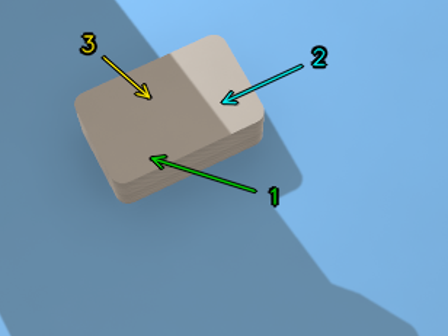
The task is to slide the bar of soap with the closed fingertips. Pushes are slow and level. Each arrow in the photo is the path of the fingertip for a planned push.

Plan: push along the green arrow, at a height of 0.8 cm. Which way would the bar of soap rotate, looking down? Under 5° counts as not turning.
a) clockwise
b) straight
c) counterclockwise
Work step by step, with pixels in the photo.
The push goes from [254, 191] to [152, 158].
In the photo, it goes mostly left.
The center of mass is at [170, 119]. Projected to the push's height, it's at [171, 124].
The push's line passes below the center of mass.
Pushing left, below the center of mass, turns it clockwise.
Answer: a
